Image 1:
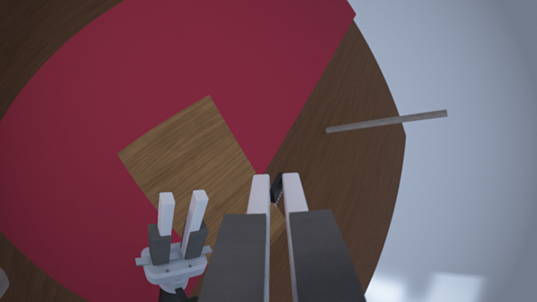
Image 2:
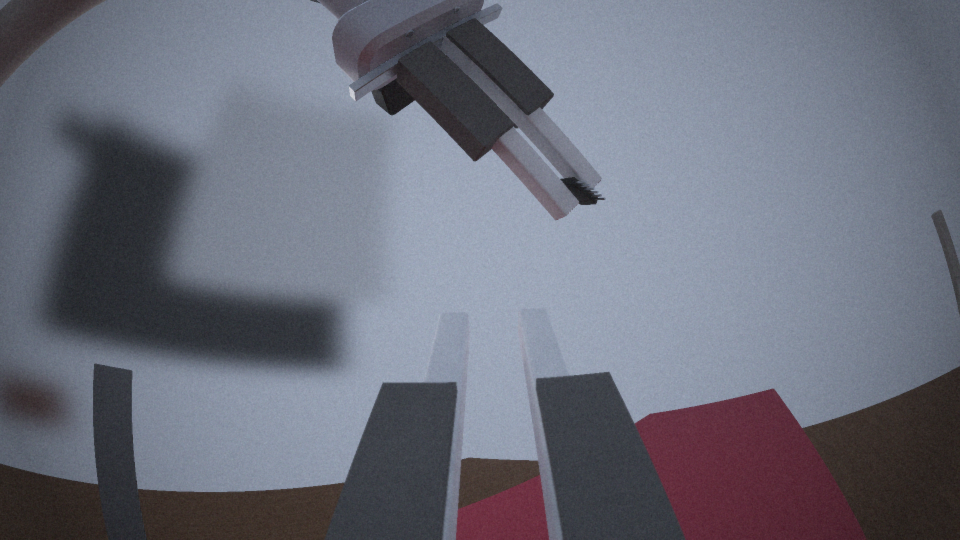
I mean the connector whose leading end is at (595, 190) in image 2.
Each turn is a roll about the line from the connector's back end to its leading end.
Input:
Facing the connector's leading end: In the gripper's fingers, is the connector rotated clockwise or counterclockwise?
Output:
Counterclockwise
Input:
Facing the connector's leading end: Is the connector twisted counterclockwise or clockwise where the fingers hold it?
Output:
Counterclockwise
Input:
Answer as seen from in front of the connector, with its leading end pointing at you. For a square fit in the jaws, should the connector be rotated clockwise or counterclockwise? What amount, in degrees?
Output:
23° clockwise
